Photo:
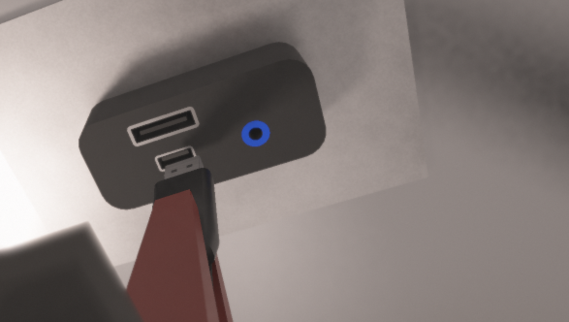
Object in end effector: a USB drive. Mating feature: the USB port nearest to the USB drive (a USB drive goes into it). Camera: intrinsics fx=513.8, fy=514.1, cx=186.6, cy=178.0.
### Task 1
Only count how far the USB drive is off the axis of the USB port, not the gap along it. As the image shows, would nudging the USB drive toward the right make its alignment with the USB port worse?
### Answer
Yes
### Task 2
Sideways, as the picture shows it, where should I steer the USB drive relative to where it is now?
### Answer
Further left
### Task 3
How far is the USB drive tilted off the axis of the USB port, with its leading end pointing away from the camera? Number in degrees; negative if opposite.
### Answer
0.2
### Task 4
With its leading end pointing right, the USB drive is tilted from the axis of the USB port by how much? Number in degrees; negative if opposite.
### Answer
0.1
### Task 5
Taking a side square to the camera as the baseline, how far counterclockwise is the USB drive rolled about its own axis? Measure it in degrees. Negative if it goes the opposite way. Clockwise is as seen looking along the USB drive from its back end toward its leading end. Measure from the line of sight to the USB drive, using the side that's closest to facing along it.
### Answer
20.8
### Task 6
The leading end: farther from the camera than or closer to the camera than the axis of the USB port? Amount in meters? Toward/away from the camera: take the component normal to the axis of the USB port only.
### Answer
0.001 m closer
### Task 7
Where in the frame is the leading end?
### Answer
(184, 166)
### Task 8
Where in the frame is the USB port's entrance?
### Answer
(175, 158)
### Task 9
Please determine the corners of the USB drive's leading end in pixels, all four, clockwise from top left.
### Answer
(164, 165), (199, 154), (203, 166), (169, 177)
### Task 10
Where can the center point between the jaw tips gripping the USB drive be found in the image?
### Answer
(187, 225)
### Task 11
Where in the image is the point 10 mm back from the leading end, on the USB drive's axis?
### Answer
(184, 180)
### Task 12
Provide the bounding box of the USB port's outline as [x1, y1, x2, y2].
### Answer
[156, 147, 195, 169]
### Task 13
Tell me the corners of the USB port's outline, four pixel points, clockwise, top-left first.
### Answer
(156, 158), (190, 147), (195, 159), (161, 169)
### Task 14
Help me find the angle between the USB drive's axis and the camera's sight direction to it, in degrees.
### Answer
27.6
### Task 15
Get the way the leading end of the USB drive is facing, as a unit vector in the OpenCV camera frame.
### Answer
[0.00, -0.49, 0.87]
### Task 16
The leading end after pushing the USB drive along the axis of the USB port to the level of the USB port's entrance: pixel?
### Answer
(184, 156)
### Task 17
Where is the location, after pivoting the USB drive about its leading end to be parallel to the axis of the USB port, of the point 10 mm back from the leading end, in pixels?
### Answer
(184, 180)
